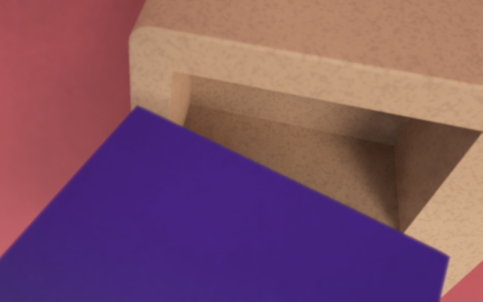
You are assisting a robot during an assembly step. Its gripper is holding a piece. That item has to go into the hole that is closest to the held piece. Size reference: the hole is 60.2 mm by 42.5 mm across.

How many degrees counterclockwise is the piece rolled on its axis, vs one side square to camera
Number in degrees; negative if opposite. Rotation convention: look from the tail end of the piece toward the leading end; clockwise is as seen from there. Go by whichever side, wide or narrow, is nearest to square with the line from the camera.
+5

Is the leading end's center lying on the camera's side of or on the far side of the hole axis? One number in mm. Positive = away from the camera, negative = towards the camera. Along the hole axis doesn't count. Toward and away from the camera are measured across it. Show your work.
Leading end at [257, 225], hole at [296, 161]
Gap along the axis ≈ 21.0 mm
Pushed straight in, it lands at [269, 143]
Its miss has a component of 14.3 px towards the camera
Scale that way ≈ 2.73 px/mm
Offset = 14.3 / 2.73 = 5.2 mm
=> -5.2

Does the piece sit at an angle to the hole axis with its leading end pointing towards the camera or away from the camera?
Away

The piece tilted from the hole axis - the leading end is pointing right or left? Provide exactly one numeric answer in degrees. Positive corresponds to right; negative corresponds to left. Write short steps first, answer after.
Leading end at [257, 225]
10 mm back along its center line: [235, 265]
If it were straight, that would be at [251, 272]
The difference has a component of 16.1 px left
At about 5.52 px/mm, that's 16.1 / 5.52 = 2.9 mm
Its tail end leans asin(2.9 / 10) = 17° that way, so its leading end points right
=> +17

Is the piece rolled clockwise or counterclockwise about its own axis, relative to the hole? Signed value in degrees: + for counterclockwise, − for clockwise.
0

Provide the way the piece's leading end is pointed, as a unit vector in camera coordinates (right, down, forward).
[0.54, -0.60, 0.59]
